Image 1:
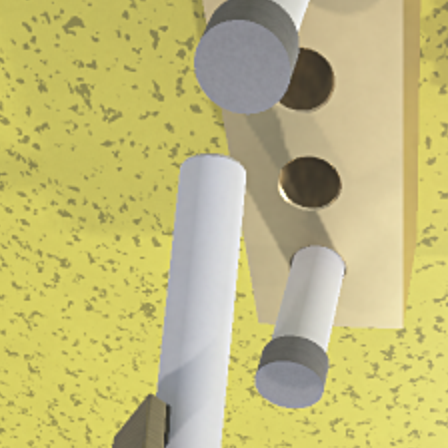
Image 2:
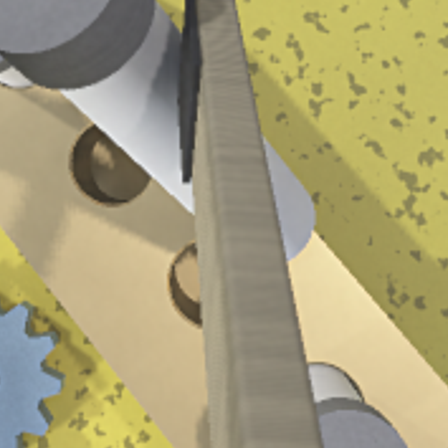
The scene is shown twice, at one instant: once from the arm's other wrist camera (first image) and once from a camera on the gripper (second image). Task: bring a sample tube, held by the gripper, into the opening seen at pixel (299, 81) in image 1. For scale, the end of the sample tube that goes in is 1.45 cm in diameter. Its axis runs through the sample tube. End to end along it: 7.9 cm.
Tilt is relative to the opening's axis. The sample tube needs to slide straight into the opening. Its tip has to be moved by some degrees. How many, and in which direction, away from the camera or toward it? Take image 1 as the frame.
25 degrees, away from the camera.
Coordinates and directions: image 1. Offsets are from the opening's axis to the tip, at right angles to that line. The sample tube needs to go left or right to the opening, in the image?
Right
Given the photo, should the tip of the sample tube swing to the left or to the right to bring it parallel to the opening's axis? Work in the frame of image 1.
Right
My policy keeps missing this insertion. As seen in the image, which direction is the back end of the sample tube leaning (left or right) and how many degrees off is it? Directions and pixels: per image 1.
Right, 13 degrees
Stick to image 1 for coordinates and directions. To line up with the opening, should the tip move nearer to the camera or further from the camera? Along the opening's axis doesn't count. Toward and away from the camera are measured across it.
Nearer
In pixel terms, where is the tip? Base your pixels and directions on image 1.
[213, 168]
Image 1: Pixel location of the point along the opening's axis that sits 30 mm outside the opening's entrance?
[274, 159]
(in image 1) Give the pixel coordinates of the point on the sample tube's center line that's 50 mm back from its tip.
[191, 390]
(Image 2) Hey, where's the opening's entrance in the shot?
[212, 283]
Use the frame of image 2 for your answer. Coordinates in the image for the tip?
[270, 221]
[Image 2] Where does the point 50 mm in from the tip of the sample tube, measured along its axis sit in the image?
[149, 90]
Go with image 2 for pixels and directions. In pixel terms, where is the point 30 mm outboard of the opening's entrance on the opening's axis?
[214, 301]
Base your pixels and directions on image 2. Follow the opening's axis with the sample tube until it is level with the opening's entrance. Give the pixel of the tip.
[261, 215]
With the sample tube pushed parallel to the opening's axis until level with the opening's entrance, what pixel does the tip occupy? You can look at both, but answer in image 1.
[240, 97]
